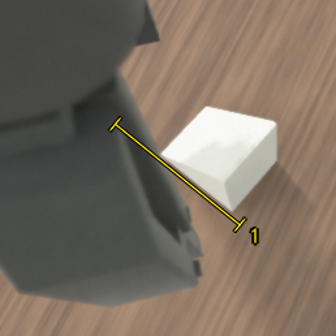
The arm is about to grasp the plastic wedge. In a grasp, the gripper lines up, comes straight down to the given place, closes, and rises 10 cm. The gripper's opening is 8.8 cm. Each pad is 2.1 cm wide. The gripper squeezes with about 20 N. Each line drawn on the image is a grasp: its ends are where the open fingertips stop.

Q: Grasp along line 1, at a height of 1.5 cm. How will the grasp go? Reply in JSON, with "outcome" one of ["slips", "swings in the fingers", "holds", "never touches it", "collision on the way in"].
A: {"outcome": "slips"}
